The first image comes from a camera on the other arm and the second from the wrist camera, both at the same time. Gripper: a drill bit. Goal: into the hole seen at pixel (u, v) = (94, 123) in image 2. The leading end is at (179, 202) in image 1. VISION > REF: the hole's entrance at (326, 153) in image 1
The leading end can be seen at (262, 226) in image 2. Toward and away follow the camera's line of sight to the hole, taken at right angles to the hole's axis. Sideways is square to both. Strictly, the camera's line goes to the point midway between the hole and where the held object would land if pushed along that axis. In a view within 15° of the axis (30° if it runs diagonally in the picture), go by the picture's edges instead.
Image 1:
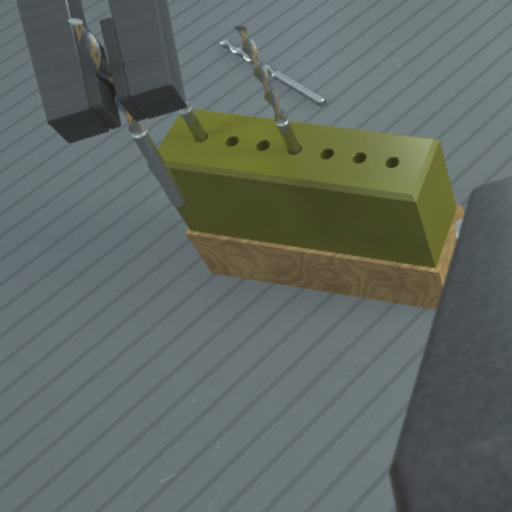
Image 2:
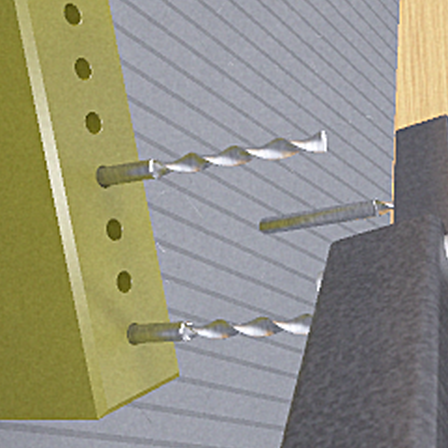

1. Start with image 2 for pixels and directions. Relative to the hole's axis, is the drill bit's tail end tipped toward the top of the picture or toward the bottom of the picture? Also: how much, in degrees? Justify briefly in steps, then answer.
Leading end at (262, 226)
20 mm back along its center line: (359, 210)
If it were straight, that would be at (360, 215)
The difference has a component of 4.7 px toward the top of the picture
At about 5.84 px/mm, that's 4.7 / 5.84 = 0.8 mm
Its tail end leans asin(0.8 / 20) = 2° that way, so its leading end points toward the bottom of the picture
So: Up, 2 degrees
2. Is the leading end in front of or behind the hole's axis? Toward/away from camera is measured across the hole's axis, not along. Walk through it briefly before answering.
Image 2: leading end at (262, 226), hole at (94, 123)
Image 1: leading end at (179, 202), hole at (326, 153)
Let g be the gap along the axis, d the offset away from image 2's camera, and s the offset downward in image 2
s ≈ 21.3 mm
In image 2 it looks 23.9 mm out along the axis: 0.73 g + 0.68 d - 0.07 s = 23.9
In image 1 it looks 1.4 mm out along the axis: 0.69 g - 0.56 d + 0.46 s = 1.4
Solving: g = 9.7 mm, d = 26.9 mm
So: Behind
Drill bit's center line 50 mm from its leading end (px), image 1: (82, 33)
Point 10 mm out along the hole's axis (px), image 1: (315, 126)
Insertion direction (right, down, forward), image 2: [-0.90, 0.11, 0.42]
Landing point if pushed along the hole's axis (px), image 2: (218, 231)
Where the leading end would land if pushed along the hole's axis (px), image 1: (195, 228)
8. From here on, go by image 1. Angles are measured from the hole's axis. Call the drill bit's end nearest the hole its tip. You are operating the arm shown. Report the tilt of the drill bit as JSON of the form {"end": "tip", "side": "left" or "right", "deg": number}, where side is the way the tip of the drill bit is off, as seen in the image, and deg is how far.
{"end": "tip", "side": "left", "deg": 2}
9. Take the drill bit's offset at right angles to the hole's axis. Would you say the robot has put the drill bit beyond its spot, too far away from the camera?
No
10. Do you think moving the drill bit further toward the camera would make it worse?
Yes
